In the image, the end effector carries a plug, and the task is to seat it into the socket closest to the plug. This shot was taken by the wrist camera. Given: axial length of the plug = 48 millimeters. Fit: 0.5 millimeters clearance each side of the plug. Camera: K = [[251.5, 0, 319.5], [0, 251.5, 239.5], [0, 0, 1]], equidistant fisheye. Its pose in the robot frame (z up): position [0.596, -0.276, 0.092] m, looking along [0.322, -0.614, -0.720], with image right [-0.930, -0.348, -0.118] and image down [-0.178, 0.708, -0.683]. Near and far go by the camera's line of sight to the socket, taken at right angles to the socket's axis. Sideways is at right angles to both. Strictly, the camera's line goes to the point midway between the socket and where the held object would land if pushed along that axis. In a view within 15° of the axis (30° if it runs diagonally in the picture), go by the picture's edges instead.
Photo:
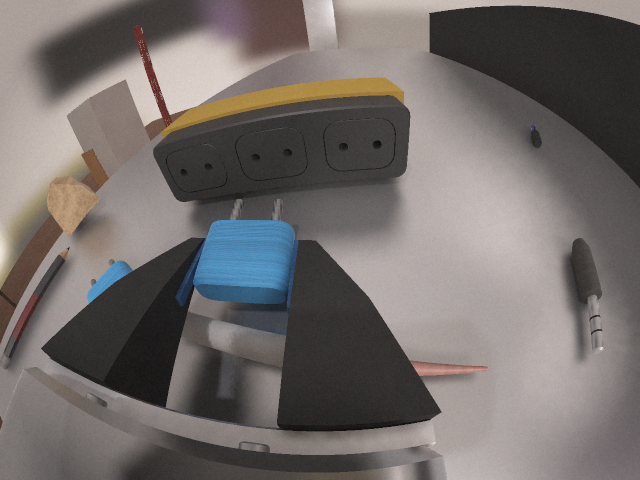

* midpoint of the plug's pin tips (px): (259, 201)
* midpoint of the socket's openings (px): (271, 155)
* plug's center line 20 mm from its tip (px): (251, 233)
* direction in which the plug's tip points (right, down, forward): [0.00, -0.77, 0.63]
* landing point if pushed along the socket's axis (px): (271, 162)
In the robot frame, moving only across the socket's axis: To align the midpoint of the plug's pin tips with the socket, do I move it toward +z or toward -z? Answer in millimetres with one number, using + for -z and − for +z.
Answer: -4.7
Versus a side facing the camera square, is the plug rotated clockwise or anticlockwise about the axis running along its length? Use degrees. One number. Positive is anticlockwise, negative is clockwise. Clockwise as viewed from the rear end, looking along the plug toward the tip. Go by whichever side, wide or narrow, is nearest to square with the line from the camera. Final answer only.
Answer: 18
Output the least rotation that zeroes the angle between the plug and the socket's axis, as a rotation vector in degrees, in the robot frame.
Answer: [4, 2, 0]
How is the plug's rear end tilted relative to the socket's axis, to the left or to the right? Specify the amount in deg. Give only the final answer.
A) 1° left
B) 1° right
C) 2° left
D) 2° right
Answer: D
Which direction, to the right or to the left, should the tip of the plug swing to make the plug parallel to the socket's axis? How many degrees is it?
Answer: 2° right
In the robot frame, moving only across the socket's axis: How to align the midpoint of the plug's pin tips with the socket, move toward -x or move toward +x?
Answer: -x
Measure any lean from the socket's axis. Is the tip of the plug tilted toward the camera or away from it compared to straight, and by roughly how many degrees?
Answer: Toward the camera, 4°
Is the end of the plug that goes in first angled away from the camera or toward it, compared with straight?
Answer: toward
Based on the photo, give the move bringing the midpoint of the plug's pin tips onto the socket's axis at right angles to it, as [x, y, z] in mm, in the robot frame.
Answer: [-1.1, -0.4, 4.7]
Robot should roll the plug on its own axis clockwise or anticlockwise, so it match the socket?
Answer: anticlockwise
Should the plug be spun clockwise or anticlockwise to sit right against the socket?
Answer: anticlockwise
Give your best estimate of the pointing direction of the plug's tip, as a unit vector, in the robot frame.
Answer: [0.34, -0.94, 0.07]
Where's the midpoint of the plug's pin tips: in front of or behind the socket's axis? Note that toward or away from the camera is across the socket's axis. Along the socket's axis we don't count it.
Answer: behind
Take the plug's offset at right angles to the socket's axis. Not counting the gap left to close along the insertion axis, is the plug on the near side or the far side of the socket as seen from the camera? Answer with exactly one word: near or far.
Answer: far
